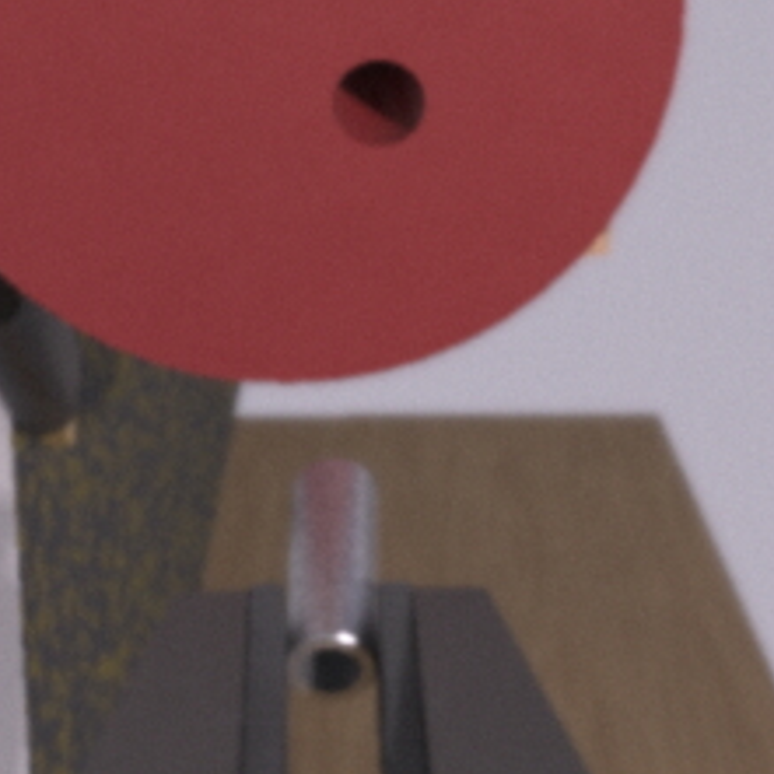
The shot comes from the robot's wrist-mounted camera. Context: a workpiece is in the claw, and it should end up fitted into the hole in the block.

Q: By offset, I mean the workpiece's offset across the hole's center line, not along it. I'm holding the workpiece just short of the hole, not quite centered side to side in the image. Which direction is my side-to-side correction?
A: Rightward.

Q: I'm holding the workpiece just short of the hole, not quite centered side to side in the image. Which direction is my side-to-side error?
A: Leftward.

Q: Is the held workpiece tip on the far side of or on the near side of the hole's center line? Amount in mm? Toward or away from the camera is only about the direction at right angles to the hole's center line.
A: 14.8 mm to the far side

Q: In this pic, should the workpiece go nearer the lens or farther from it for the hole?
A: Nearer

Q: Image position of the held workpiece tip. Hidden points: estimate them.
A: (334, 491)

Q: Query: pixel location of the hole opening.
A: (378, 104)

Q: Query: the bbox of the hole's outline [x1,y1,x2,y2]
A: [332, 59, 425, 147]

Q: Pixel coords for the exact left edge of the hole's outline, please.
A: (332, 104)

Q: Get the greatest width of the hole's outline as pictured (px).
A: 93

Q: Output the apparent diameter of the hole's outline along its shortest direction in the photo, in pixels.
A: 88

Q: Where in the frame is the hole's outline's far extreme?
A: (378, 147)

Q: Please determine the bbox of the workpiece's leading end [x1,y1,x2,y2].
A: [294, 459, 375, 523]

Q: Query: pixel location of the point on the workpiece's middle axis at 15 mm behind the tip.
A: (331, 618)

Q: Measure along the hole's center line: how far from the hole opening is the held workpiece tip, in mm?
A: 41.1 mm

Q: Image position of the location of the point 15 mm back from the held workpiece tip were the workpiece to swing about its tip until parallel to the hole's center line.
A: (331, 618)

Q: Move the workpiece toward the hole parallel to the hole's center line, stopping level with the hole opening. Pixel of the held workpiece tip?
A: (341, 243)
